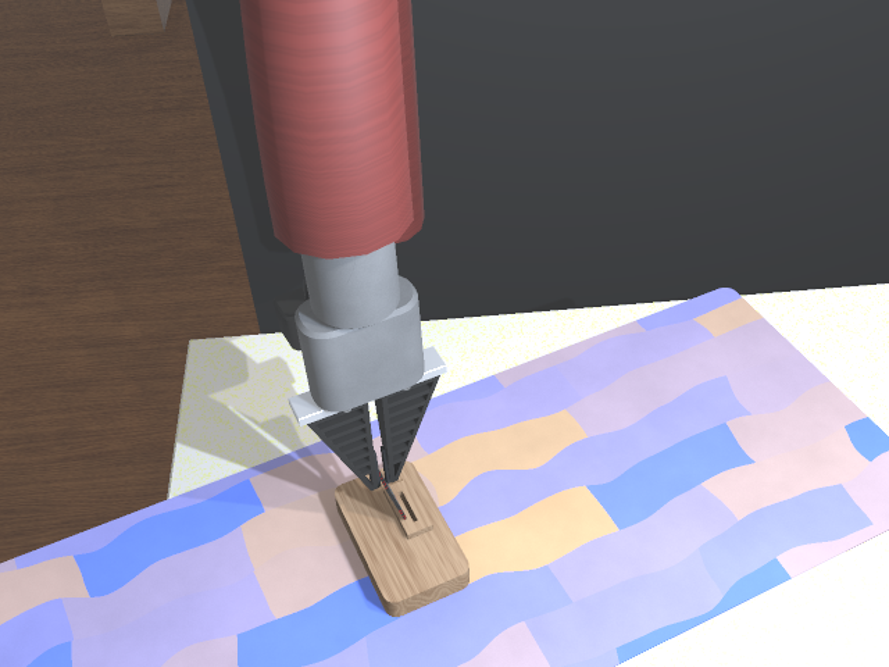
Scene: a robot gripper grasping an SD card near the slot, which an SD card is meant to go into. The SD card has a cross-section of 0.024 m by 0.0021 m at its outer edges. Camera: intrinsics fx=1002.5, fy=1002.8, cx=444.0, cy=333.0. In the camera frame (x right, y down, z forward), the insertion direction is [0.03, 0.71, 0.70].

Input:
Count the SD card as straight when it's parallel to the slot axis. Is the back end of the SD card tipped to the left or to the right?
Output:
left

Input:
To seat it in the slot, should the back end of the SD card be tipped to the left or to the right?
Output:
right

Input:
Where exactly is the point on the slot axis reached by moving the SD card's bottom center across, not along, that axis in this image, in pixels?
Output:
(407, 505)

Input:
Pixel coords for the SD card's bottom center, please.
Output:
(398, 505)

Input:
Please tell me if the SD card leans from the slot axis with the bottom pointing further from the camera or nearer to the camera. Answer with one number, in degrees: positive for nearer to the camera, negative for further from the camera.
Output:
-1

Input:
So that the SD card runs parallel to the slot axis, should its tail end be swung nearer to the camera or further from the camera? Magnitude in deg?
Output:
Further, 1°

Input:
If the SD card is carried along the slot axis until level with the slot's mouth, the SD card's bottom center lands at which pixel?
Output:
(398, 506)

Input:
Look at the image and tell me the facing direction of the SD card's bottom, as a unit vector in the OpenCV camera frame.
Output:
[0.29, 0.65, 0.70]

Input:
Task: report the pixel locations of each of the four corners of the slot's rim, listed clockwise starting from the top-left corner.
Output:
(397, 492), (401, 490), (418, 520), (413, 522)

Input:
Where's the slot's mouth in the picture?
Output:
(407, 506)

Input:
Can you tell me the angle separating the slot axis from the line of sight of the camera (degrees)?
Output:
36°
